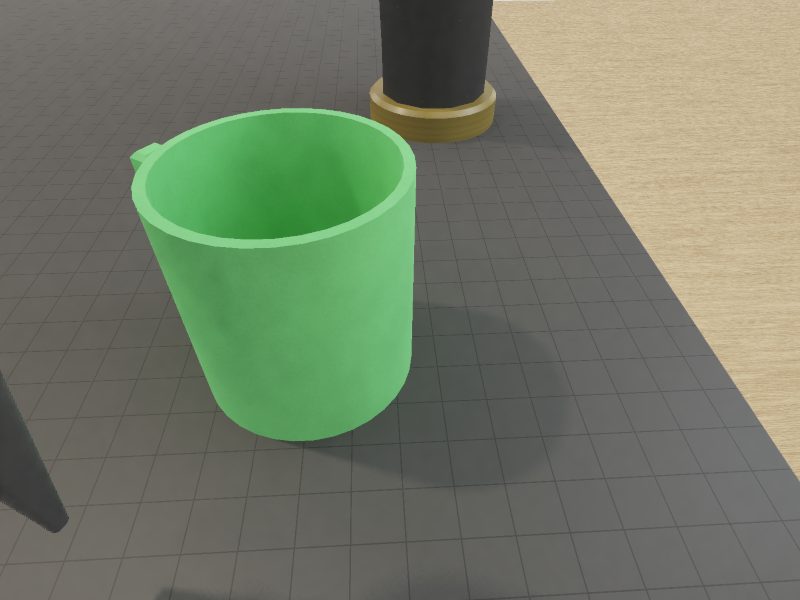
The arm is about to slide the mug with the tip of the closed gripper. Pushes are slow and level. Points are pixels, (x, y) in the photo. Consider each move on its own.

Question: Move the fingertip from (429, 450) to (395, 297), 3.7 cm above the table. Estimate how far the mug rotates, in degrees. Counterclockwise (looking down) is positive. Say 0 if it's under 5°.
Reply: 26

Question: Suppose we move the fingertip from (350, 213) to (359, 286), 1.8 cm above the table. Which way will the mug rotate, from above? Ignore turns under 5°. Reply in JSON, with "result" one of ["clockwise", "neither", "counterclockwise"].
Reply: {"result": "clockwise"}

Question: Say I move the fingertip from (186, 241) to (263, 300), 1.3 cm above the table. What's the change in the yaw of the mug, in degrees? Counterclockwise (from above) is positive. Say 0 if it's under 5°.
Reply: 0
